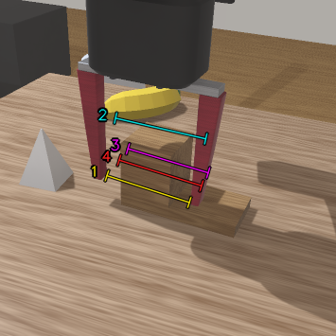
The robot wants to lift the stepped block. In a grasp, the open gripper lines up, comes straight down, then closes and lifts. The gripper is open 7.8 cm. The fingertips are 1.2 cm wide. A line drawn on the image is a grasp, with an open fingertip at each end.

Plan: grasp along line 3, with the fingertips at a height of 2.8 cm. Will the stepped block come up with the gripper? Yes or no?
Yes
